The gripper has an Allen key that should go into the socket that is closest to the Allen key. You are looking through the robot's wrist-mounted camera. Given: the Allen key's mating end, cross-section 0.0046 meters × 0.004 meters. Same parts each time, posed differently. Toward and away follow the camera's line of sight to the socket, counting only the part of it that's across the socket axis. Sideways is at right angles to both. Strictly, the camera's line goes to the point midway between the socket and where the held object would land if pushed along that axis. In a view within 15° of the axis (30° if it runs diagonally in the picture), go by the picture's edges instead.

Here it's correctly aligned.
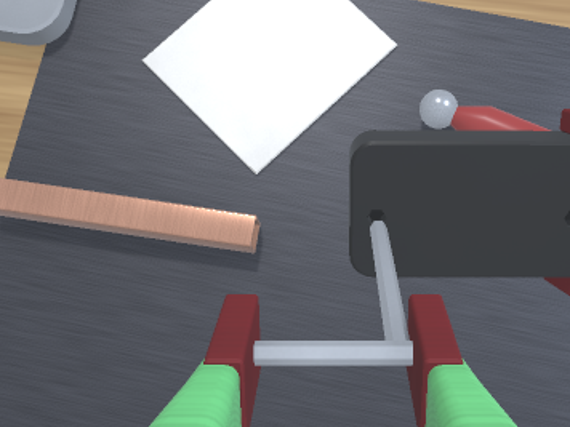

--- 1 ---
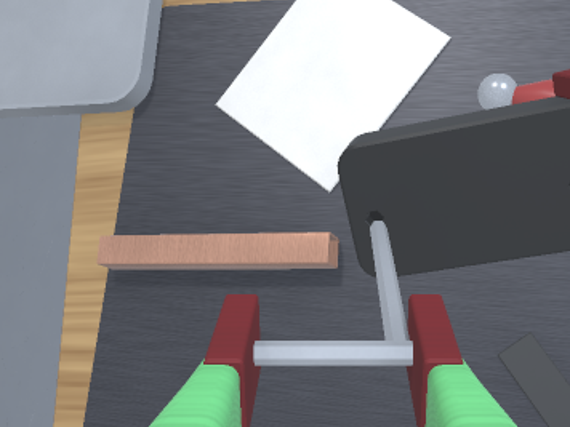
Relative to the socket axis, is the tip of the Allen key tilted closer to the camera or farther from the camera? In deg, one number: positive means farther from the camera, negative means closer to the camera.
4
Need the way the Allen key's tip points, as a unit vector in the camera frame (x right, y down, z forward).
[-0.02, -0.37, 0.93]
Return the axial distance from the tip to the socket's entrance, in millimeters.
8.6

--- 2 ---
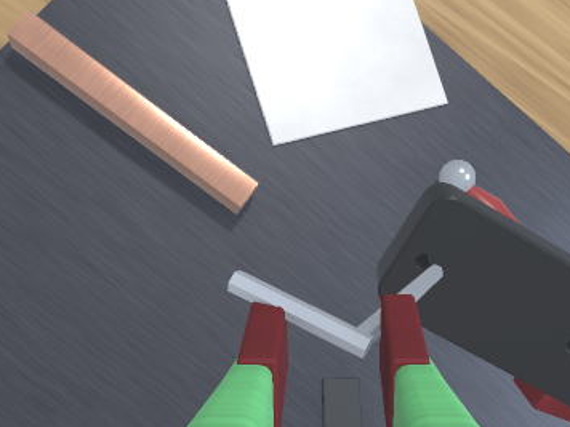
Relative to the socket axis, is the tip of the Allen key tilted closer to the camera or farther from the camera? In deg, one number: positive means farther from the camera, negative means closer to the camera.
16
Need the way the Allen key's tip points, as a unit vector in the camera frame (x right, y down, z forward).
[0.29, -0.18, 0.94]
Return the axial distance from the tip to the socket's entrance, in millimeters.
19.3

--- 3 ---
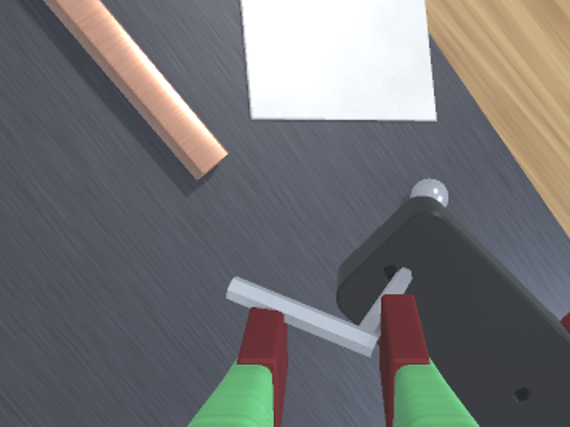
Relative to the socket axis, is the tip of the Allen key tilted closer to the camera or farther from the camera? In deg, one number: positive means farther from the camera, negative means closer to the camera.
14
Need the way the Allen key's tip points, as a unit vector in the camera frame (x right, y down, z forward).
[0.17, -0.17, 0.97]
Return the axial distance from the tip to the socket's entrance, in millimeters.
3.0

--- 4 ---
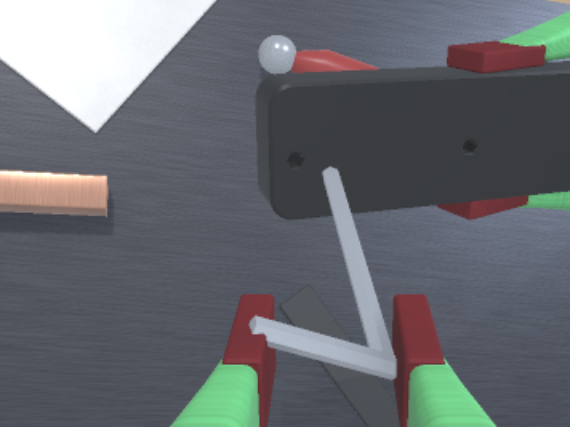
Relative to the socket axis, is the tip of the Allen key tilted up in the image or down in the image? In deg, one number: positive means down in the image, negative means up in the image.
-11
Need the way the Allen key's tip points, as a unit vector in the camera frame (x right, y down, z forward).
[-0.15, -0.58, 0.80]
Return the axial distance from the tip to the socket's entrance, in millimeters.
23.7

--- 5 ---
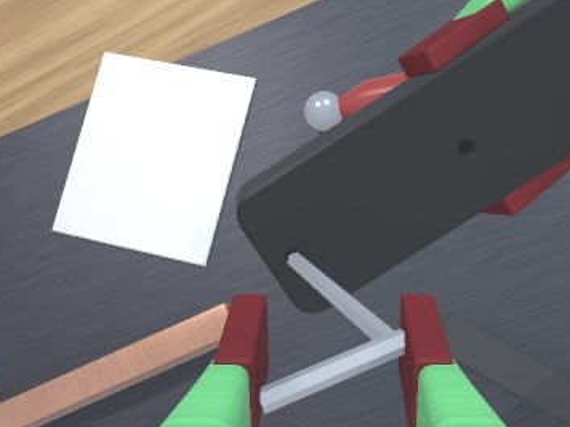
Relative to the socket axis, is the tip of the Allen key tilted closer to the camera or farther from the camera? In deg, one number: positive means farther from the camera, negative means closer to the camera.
1
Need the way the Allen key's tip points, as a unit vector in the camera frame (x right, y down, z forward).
[-0.30, -0.23, 0.92]
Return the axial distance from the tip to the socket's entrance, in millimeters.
2.9

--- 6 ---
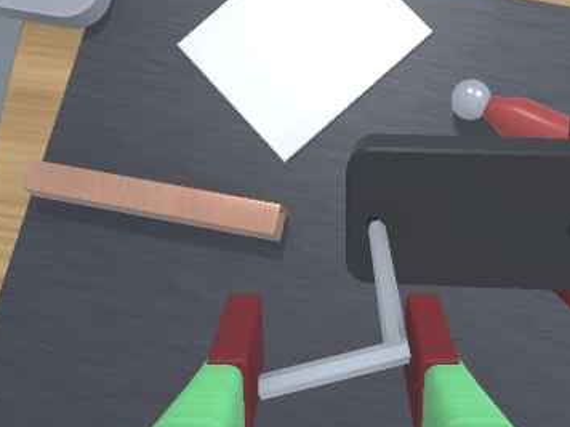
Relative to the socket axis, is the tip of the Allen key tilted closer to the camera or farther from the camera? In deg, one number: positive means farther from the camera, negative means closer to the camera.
3
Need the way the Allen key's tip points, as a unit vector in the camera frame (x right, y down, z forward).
[-0.02, -0.37, 0.93]
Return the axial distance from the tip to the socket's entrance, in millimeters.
5.4

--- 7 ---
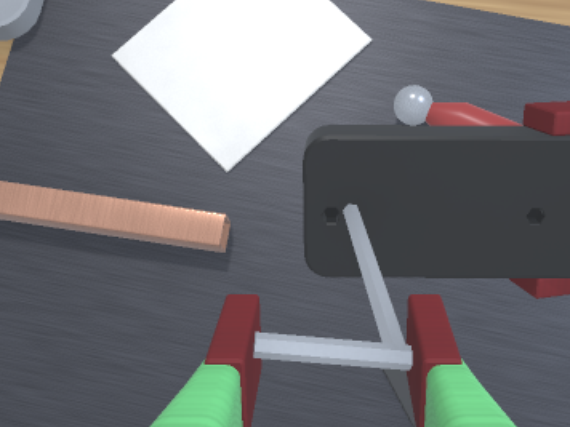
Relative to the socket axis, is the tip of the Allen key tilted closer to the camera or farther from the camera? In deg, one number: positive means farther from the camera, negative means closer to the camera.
-4
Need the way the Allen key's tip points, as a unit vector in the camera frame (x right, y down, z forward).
[-0.11, -0.44, 0.89]
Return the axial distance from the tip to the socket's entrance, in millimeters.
2.0
